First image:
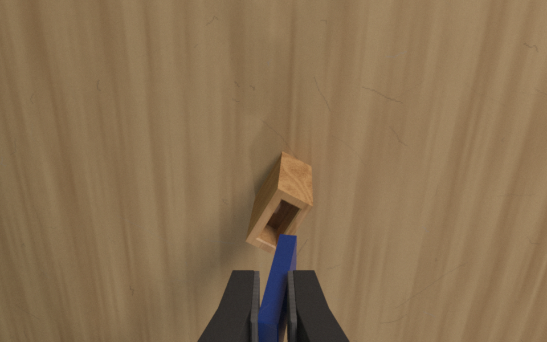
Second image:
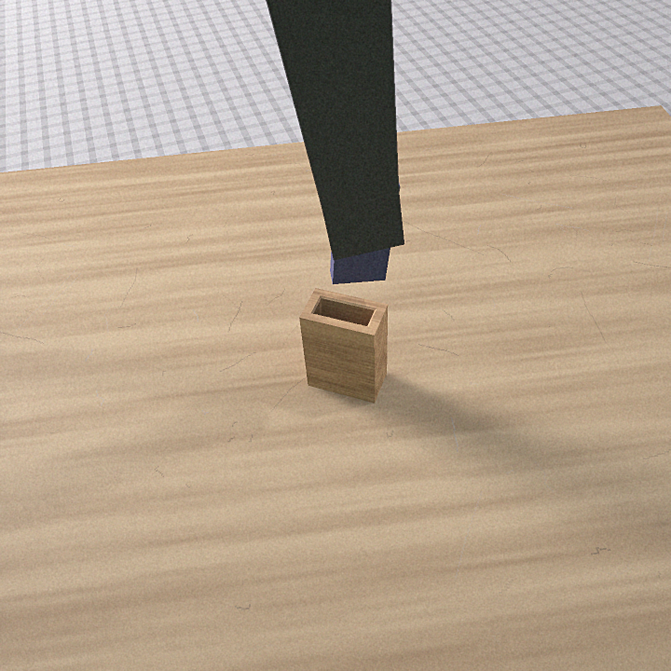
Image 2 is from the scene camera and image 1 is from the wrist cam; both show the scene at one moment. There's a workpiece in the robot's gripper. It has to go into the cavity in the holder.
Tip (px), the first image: x=288, y=253
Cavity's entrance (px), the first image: x=278, y=224
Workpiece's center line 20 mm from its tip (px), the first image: x=278, y=296
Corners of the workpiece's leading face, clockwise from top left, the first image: x=280, y=233, x=297, y=235, x=296, y=273, x=280, y=271
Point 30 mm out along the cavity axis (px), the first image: x=272, y=277
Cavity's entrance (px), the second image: x=343, y=310
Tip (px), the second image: x=357, y=276
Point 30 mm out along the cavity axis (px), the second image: x=339, y=236
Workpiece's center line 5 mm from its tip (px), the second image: x=358, y=265
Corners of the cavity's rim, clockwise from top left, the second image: x=321, y=297, x=374, y=309, x=367, y=325, x=313, y=312
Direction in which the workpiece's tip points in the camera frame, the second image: [-0.04, 0.59, 0.80]
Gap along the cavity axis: 10.2 mm
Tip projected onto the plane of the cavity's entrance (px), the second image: x=358, y=299
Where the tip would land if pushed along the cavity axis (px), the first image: x=289, y=237
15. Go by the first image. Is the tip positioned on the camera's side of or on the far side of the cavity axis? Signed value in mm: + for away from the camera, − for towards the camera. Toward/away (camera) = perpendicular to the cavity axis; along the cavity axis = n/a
5.0
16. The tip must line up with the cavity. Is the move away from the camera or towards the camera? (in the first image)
Towards
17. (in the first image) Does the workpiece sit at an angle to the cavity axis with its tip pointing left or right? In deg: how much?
Right, 6.1°
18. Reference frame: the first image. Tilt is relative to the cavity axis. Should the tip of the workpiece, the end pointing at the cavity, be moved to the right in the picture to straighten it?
No
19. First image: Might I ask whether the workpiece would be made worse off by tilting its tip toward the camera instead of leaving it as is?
Yes
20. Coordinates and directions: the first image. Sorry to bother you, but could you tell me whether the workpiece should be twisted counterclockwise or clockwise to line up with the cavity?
Clockwise
